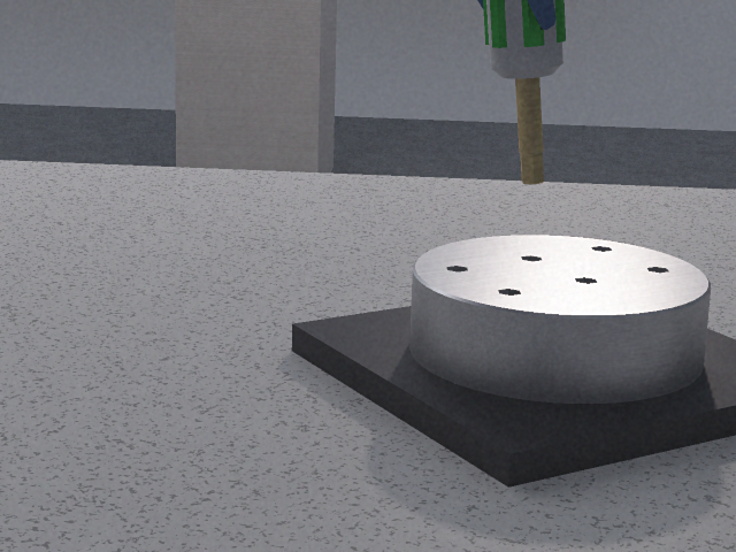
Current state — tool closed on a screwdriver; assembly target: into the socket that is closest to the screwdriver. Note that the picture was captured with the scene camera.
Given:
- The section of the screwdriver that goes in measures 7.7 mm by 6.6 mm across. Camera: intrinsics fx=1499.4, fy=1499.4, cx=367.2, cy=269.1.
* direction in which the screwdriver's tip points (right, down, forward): [0.08, 0.96, 0.25]
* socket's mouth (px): [509, 292]

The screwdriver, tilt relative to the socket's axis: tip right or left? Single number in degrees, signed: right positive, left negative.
6
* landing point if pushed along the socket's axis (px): [526, 295]
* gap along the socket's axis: 37 mm
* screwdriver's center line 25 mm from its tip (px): [528, 104]

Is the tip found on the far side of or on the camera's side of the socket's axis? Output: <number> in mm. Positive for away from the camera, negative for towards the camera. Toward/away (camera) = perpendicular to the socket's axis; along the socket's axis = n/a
-2

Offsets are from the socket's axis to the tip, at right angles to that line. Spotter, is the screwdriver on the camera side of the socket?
Yes
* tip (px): [532, 182]

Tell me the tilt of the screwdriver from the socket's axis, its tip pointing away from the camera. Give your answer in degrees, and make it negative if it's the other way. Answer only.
0
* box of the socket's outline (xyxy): [498, 288, 520, 295]
